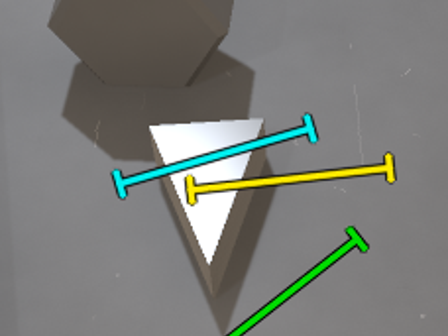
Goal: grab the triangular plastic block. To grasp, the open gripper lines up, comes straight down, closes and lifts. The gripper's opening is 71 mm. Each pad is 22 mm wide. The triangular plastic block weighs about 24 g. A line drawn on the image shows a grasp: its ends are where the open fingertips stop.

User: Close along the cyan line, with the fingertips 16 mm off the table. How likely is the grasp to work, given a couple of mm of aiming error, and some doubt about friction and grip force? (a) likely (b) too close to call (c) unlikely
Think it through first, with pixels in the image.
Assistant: Open fingertips: (119, 183) and (310, 128)
Way in: clear.
The fingers overlap it by 4 mm from their tips.
Width at the pads: 38 mm
Once gripped, the pads press on it head-on.
Weight: about 24 g
Center of mass: (209, 185), 9 mm horizontally from the middle of where it's gripped
The pads can hold that.
Answer: a
